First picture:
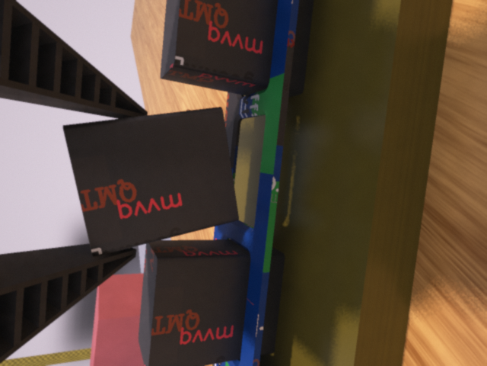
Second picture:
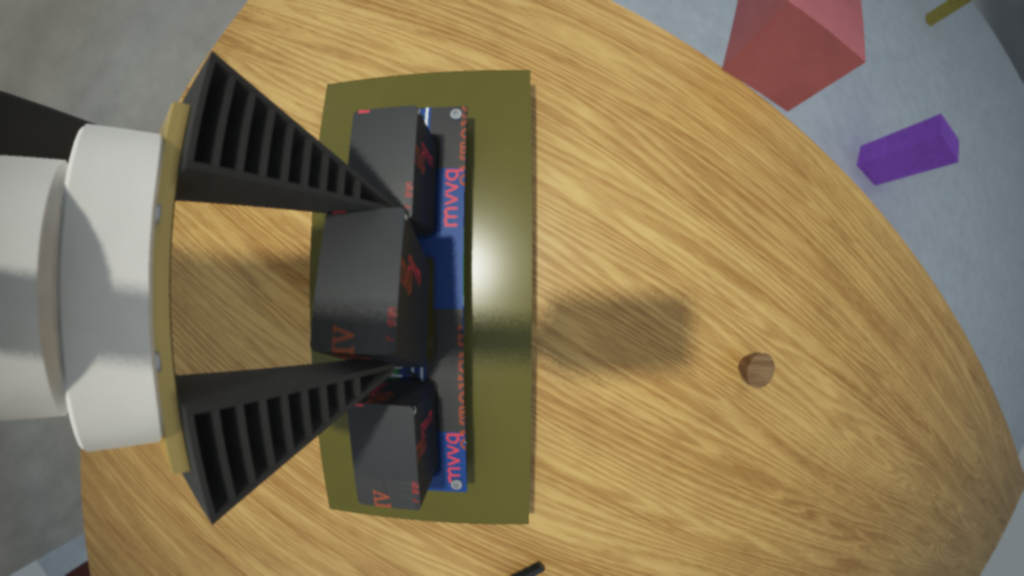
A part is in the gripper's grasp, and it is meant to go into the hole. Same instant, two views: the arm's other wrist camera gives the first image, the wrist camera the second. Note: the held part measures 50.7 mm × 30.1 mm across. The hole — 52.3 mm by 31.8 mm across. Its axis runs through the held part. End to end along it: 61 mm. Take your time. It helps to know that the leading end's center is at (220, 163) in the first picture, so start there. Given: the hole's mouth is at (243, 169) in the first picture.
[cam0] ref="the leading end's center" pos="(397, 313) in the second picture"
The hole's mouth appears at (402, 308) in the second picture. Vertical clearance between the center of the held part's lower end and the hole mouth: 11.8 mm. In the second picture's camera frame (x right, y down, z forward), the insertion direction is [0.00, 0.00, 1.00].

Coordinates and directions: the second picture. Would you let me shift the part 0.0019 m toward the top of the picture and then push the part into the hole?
Not yet. Tilt the part's tail end 14.2° toward the bottom of the picture and 5.9° to the far side, pivoting on its leading end. Then make that move, and slide it straight in.
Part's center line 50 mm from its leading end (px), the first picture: (109, 184)
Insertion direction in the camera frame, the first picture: [0.90, 0.06, 0.43]
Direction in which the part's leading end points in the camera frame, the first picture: [0.92, -0.19, 0.35]
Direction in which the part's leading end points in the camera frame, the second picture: [-0.05, 0.26, 0.96]
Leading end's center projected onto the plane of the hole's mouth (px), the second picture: (403, 312)
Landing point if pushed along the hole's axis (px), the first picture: (242, 165)
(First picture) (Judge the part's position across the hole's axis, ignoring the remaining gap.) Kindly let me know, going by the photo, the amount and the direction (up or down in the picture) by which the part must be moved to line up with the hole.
Down, 1.9 mm
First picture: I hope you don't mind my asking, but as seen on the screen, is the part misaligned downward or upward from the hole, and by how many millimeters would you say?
Upward, 1.9 mm
